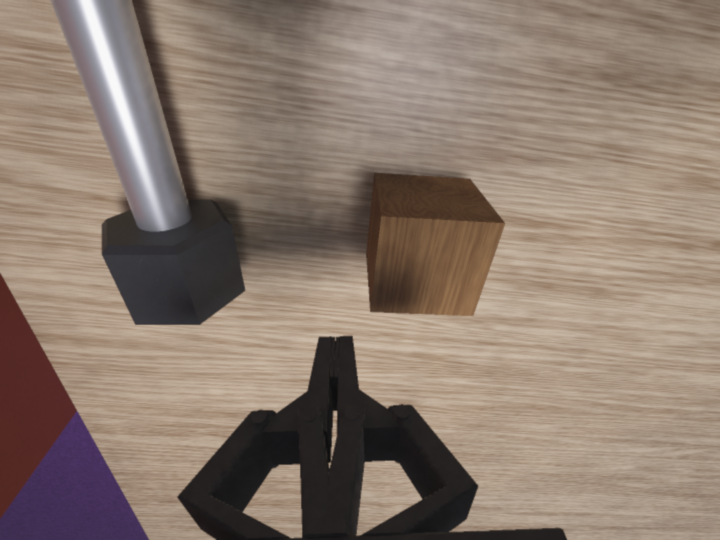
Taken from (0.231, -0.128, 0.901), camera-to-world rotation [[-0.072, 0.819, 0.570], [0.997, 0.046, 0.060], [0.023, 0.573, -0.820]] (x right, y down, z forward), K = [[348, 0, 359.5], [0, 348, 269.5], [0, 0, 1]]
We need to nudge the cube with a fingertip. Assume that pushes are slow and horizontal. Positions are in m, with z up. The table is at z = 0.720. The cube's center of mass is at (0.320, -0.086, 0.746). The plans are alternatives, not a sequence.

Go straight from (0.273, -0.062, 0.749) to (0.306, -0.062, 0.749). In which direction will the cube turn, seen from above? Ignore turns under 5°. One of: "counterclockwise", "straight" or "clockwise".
clockwise

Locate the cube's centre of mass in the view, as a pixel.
(422, 242)

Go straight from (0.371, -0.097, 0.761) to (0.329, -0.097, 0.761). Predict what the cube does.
It slides, and turns clockwise by about 10° (seen from above).

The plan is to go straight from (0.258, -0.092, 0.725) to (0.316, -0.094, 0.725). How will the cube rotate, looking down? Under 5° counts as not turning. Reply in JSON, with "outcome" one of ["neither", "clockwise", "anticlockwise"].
{"outcome": "anticlockwise"}

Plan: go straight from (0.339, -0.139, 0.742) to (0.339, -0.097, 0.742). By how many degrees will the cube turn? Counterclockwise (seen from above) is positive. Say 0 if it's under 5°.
32

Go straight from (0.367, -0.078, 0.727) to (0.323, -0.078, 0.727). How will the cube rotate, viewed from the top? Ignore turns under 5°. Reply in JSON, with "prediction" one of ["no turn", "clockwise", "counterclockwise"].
{"prediction": "counterclockwise"}

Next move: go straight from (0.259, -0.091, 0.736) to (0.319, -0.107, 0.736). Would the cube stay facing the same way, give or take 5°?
No.
